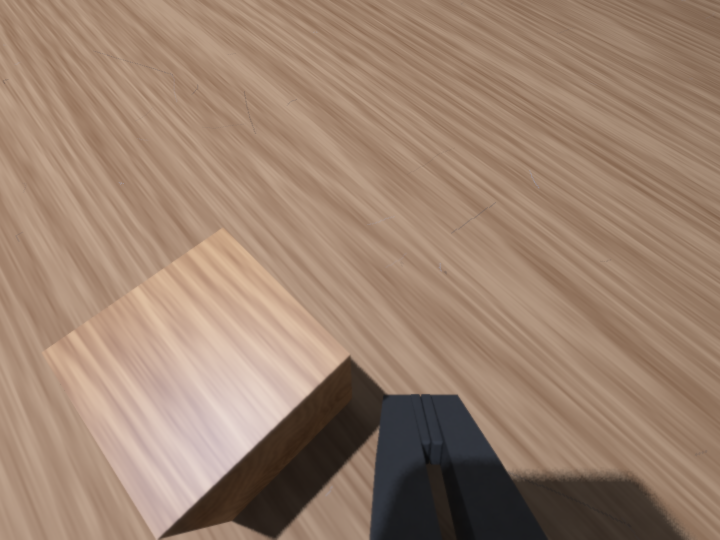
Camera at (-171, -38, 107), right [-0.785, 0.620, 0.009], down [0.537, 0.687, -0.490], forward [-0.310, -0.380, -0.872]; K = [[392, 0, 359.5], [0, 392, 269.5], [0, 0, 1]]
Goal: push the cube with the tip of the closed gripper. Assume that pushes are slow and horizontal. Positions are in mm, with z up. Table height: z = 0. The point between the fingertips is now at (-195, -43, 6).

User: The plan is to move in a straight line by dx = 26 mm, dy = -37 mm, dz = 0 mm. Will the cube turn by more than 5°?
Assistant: Yes

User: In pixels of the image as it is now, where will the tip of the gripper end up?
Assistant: (250, 350)
